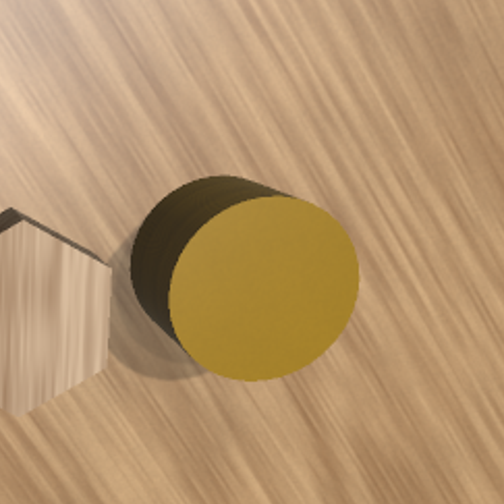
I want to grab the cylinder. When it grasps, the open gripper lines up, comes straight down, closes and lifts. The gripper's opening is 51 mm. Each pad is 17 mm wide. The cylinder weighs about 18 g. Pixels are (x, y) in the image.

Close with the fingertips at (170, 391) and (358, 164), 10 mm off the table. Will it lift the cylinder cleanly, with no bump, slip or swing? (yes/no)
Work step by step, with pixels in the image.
Way in: clear.
The fingers overlap it by 15 mm from their tips.
Width at the pads: 31 mm
Once gripped, the pads press on it head-on.
Weight: about 18 g
Center of mass: (237, 274), 6 mm horizontally from the middle of where it's gripped
The pads can hold that.
Answer: yes
